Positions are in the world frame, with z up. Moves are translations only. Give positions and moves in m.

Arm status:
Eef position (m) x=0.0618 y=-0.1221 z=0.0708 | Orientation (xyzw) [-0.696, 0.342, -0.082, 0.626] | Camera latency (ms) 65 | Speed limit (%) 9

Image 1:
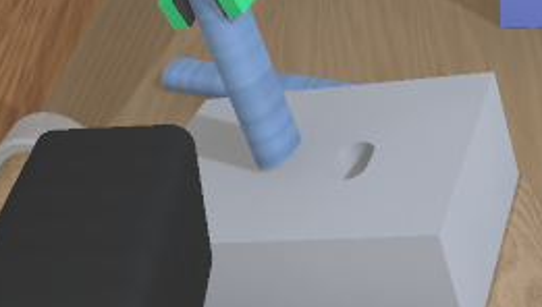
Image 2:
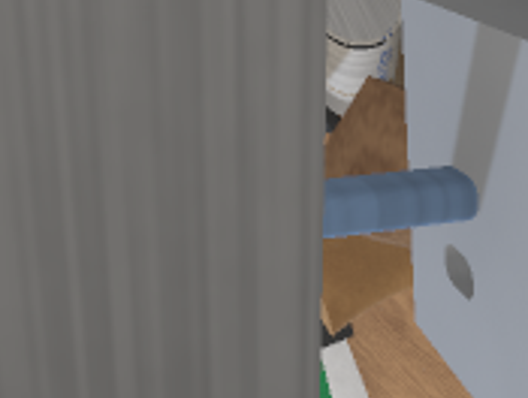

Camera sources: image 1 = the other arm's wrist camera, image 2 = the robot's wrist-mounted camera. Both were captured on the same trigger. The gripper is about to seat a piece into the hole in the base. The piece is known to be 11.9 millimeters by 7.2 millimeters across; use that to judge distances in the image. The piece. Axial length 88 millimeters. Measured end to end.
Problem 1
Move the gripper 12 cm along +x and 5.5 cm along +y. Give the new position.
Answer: x=0.1818 y=-0.0671 z=0.0708
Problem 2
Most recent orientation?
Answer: [-0.696, 0.342, -0.082, 0.626]
